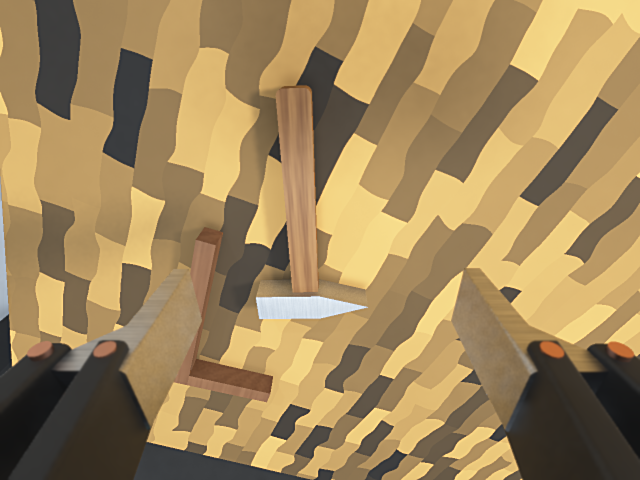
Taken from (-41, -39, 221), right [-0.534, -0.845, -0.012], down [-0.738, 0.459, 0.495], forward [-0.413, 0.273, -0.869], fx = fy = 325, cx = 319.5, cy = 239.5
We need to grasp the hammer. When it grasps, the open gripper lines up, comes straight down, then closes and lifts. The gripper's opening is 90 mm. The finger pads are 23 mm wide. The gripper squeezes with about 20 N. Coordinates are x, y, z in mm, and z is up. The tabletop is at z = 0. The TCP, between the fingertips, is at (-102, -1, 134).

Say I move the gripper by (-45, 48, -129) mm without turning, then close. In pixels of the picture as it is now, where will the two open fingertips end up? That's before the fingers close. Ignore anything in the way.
(246, 253) and (360, 253)

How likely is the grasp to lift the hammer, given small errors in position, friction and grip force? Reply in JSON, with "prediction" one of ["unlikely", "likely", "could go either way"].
{"prediction": "likely"}

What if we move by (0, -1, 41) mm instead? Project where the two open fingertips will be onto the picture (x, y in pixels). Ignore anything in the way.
(139, 405) and (521, 406)

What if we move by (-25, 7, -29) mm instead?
(243, 298) and (438, 298)
